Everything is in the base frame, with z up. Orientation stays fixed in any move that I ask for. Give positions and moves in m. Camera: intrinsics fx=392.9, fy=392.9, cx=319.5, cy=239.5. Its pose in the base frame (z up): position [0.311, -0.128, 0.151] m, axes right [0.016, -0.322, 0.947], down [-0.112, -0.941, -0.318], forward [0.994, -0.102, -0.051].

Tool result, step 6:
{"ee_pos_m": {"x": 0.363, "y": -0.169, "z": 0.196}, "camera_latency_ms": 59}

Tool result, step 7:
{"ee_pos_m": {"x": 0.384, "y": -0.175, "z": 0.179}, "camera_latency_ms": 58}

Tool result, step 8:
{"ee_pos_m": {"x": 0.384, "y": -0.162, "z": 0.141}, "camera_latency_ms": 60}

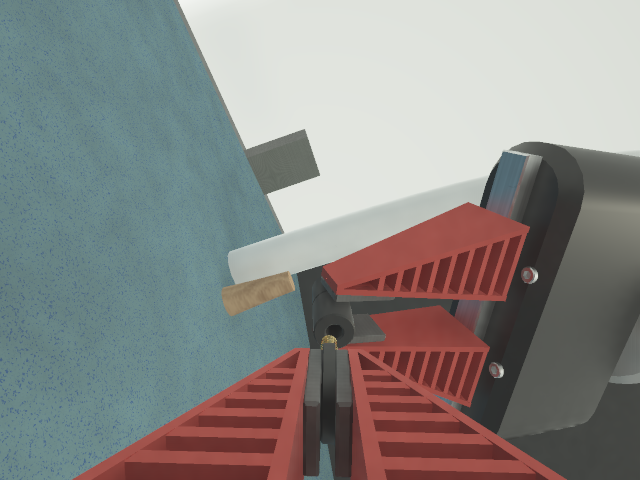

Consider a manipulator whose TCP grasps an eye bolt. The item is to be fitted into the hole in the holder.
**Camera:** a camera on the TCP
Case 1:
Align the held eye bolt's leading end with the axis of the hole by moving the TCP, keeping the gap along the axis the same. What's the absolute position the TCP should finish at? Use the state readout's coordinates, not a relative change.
{"x": 0.385, "y": -0.165, "z": 0.142}
